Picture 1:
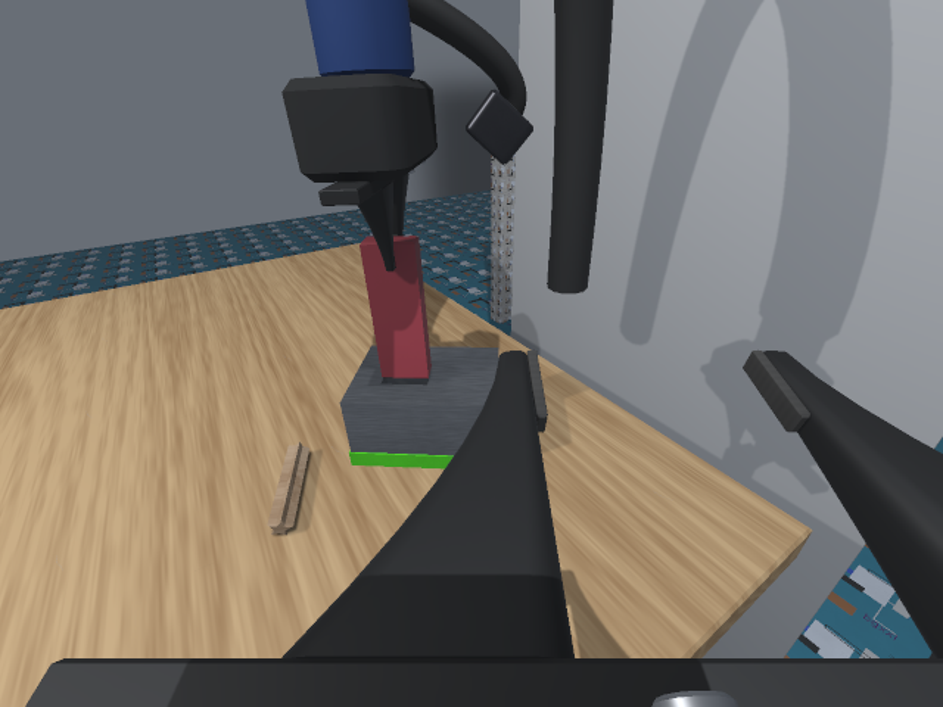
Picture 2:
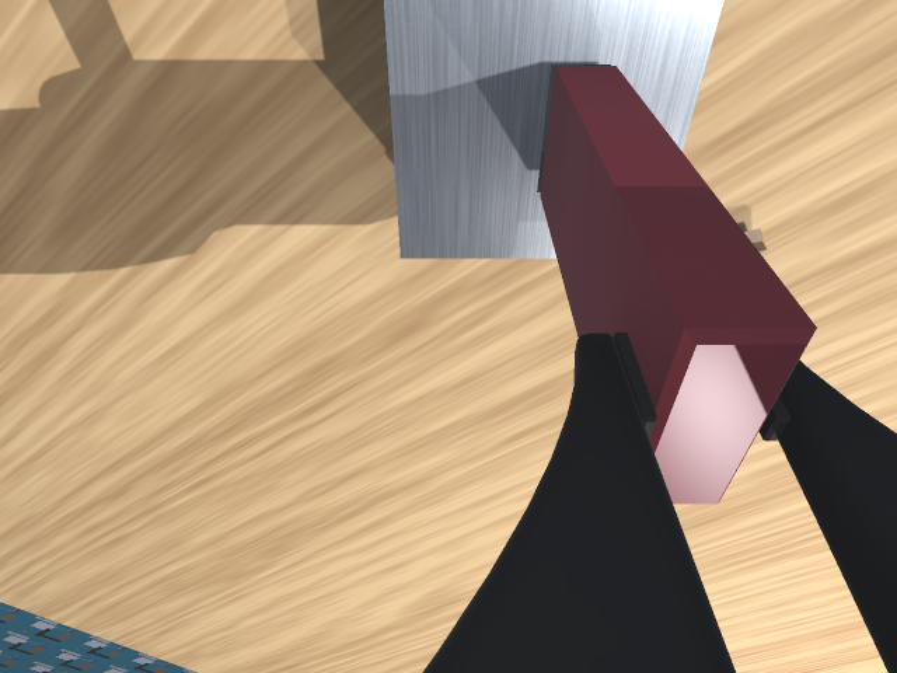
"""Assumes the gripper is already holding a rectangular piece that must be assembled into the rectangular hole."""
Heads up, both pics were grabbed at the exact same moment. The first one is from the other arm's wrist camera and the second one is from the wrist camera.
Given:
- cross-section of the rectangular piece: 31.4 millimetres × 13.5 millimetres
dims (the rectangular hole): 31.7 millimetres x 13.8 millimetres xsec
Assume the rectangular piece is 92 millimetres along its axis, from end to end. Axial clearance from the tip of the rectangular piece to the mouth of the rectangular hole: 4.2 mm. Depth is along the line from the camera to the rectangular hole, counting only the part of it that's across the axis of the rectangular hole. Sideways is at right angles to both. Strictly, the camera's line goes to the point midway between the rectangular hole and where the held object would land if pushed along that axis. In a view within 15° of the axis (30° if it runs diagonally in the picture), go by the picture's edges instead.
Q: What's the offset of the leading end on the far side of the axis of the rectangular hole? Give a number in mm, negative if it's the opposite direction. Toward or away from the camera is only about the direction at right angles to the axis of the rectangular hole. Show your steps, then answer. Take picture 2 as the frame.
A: Picture 2: leading end at (574, 134), rectangular hole at (571, 133)
Picture 1: leading end at (407, 373), rectangular hole at (406, 378)
Let g be the gap along the axis, d the offset away from picture 2's camera, and s the offset to the right in picture 2
s ≈ 0.6 mm
In picture 2 it looks 0.6 mm out along the axis: 0.4 g + 0.92 d = 0.6
In picture 1 it looks 3.3 mm out along the axis: 0.83 g - 0.14 d - 0.53 s = 3.3
Solving: g = 4.2 mm, d = -1.2 mm
Answer: -1.2
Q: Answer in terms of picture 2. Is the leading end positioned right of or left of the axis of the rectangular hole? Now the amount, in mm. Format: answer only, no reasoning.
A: right, 0.6 mm
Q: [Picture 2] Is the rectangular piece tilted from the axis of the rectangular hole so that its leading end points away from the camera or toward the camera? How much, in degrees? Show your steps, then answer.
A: If it were straight, the rectangular piece would be seen about 24° from end-on
It's seen about 24° from end-on
Its tail end leans 24 - 24 = 0°
Answer: 0 degrees
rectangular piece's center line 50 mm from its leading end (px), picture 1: (398, 306)
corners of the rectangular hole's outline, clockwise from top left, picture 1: (385, 372), (430, 373), (427, 384), (380, 383)
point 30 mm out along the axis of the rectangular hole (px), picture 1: (401, 340)
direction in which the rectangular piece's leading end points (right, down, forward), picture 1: [0.03, 0.86, 0.52]
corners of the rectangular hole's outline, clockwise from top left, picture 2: (550, 64), (611, 64), (588, 192), (536, 192)
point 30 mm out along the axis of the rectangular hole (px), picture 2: (595, 187)
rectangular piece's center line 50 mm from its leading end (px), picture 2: (623, 245)
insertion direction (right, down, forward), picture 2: [0.00, -0.65, 0.76]
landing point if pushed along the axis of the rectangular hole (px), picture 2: (571, 127)
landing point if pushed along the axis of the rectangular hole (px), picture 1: (408, 378)
